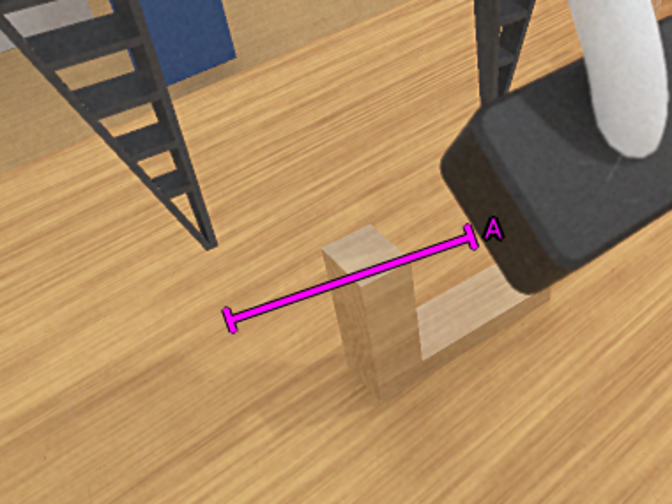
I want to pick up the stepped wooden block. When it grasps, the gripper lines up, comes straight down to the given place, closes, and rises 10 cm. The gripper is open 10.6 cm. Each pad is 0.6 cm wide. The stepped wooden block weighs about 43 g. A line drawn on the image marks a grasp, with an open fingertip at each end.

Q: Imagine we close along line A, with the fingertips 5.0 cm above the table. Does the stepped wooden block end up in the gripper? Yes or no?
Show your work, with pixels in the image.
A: Open fingertips: [229, 320] and [470, 236]
Way in: clear.
The fingers overlap it by 2.3 cm from their tips.
Width at the pads: 2.2 cm
Once gripped, the pads press on it about 5° from head-on.
Weight: about 43 g
Center of mass: [412, 315], 2.1 cm horizontally from the middle of where it's gripped
The pads can hold that.
Answer: Yes
